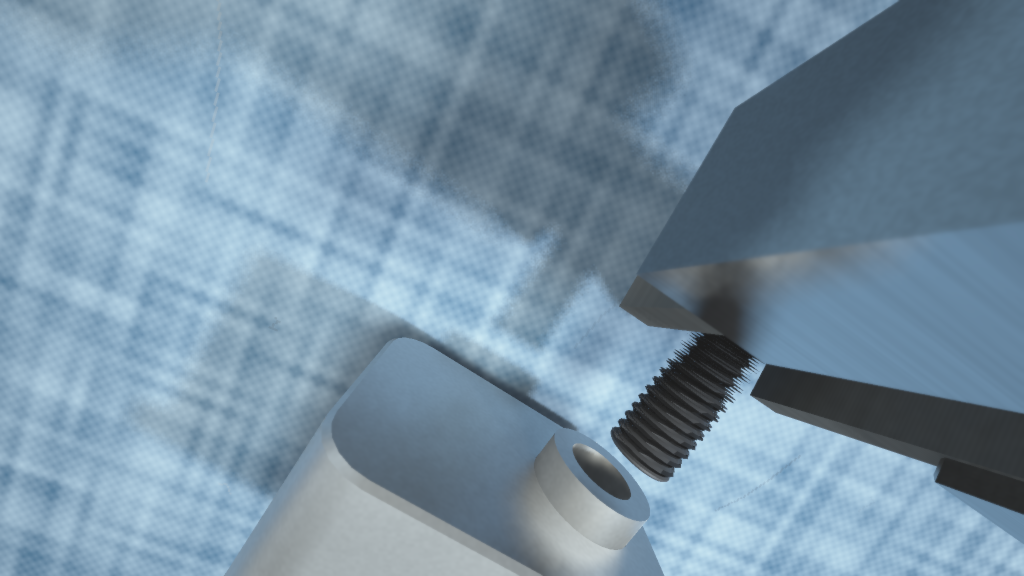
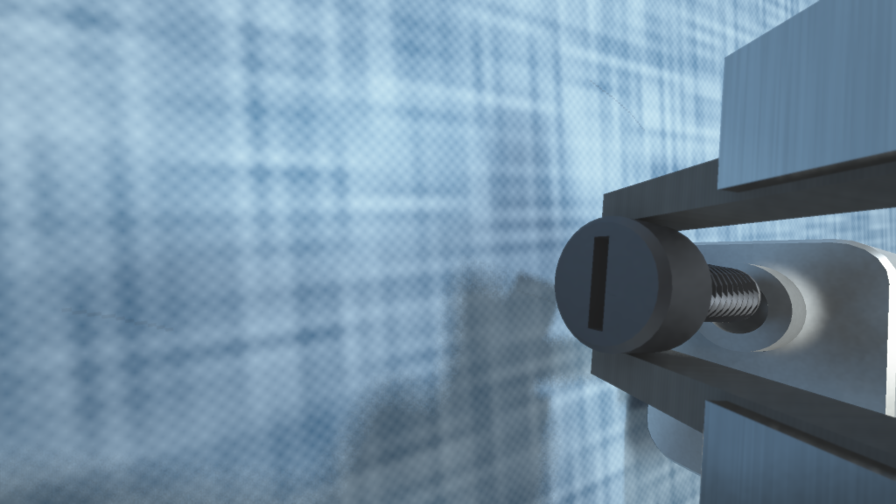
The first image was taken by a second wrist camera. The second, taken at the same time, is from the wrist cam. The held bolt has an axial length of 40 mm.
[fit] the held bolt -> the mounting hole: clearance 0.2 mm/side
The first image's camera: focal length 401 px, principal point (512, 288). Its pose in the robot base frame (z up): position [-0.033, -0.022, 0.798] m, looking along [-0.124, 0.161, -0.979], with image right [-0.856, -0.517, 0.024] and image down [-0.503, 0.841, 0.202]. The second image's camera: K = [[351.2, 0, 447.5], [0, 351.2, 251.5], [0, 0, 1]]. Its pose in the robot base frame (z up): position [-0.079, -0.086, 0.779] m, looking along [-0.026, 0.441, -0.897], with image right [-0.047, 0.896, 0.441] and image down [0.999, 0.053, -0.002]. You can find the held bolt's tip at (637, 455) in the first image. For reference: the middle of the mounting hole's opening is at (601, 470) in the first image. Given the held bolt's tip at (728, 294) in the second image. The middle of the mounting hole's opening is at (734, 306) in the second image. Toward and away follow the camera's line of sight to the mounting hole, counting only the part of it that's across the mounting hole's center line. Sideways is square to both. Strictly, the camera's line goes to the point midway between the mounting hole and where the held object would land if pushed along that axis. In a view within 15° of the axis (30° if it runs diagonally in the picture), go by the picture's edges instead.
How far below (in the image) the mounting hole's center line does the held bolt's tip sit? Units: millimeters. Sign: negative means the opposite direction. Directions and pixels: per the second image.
-2.4
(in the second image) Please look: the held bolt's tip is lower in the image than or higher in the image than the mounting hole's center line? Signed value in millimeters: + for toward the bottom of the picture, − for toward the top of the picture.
-2.4
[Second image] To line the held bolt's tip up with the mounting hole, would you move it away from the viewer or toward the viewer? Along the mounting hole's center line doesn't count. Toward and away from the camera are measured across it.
away
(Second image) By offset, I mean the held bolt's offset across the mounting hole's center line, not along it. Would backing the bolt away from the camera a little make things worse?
No
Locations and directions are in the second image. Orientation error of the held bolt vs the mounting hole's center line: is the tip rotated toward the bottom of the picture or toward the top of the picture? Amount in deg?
0°
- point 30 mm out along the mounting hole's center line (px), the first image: (709, 334)
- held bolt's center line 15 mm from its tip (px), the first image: (693, 387)
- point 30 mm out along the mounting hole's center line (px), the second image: (650, 300)
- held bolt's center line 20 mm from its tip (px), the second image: (672, 289)
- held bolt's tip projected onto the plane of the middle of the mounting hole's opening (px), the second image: (744, 296)
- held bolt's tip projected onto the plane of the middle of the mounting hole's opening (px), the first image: (615, 483)
